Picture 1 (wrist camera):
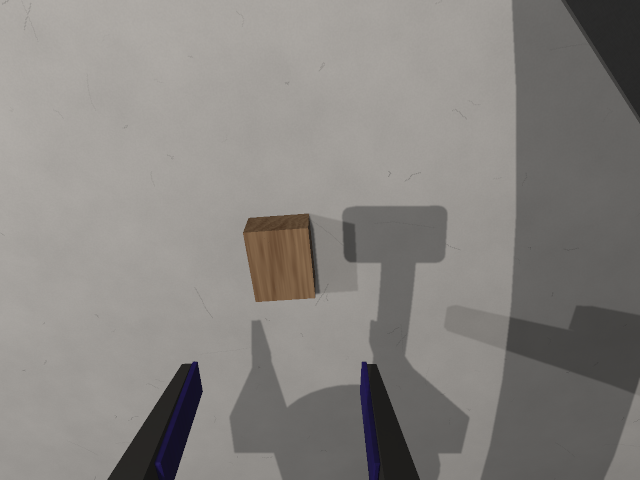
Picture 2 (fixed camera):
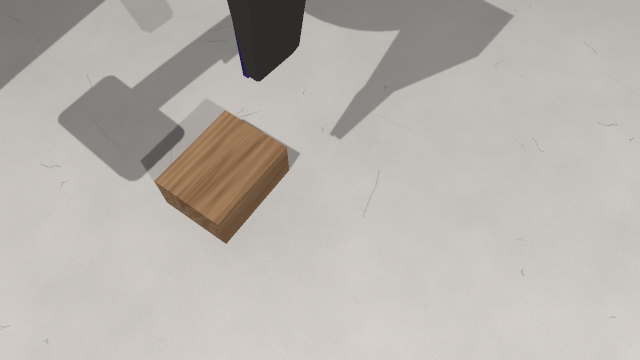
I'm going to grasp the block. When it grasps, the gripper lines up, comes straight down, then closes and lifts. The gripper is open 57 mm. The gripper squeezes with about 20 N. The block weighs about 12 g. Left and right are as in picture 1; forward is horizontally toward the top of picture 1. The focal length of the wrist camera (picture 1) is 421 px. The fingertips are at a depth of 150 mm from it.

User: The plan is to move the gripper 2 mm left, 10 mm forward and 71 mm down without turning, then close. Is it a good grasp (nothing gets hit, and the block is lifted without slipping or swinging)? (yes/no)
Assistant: yes

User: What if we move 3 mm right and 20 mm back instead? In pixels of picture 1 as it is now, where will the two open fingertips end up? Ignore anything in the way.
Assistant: (216, 414) and (367, 414)

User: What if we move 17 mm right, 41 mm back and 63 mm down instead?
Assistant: (272, 344) and (379, 345)

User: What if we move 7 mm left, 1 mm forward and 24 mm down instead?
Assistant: (197, 328) and (337, 329)

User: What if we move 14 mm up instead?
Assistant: (189, 407) and (364, 407)

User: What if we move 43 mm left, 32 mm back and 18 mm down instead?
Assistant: (120, 399) and (253, 400)

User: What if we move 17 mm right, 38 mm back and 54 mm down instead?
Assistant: (270, 352) and (382, 352)
